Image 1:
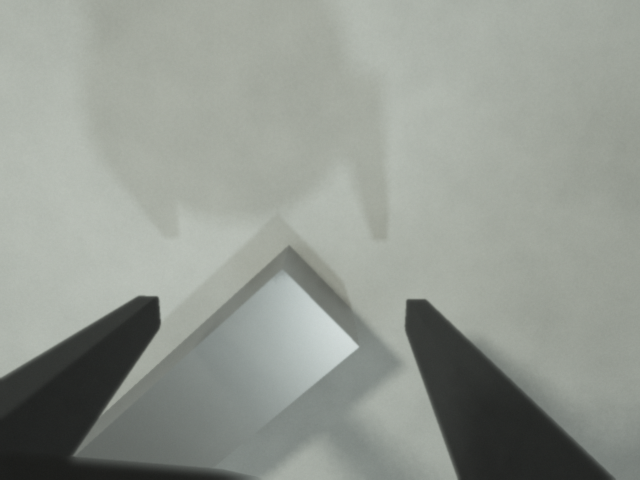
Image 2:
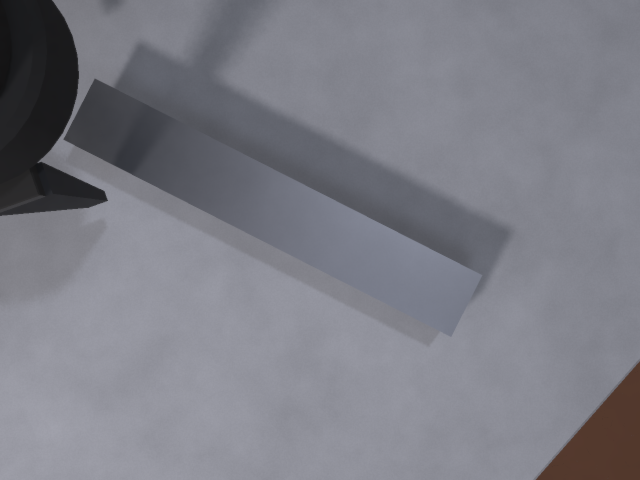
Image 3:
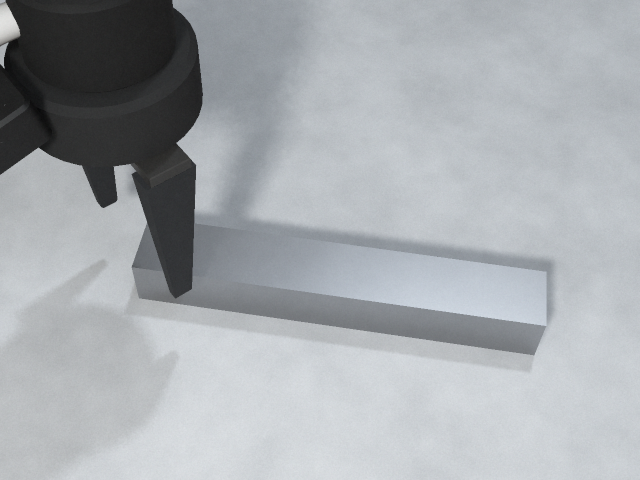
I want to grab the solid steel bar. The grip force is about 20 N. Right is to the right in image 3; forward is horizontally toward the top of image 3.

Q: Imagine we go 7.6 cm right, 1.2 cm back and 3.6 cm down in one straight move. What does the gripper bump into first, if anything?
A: The solid steel bar
